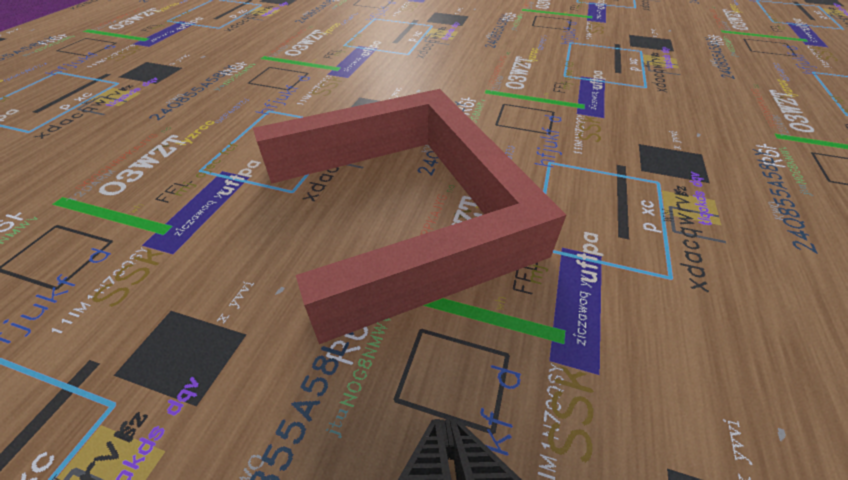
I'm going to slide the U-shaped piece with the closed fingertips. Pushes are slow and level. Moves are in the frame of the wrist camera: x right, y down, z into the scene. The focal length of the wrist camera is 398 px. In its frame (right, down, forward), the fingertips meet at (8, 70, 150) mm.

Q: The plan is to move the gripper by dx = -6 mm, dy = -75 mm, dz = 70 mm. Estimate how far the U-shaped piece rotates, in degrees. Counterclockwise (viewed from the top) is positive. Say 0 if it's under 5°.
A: 0

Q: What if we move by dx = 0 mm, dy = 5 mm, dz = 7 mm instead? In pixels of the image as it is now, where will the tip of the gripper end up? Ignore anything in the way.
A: (444, 429)

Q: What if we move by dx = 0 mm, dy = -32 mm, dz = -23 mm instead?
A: (448, 360)
